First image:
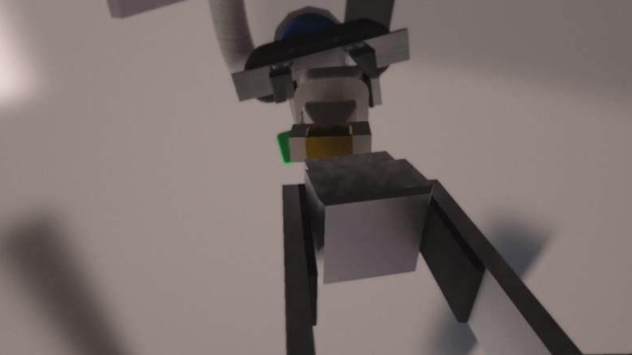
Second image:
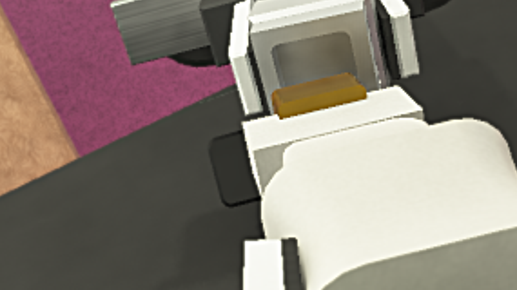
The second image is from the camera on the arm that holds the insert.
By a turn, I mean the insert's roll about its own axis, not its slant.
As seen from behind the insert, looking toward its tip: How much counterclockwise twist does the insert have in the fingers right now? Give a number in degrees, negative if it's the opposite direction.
8

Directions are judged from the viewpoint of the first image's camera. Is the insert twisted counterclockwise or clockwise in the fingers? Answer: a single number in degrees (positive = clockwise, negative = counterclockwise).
8

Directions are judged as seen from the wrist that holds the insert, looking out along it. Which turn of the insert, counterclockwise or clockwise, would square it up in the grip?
Clockwise

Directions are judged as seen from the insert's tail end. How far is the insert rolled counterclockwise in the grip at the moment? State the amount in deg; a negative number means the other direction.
8
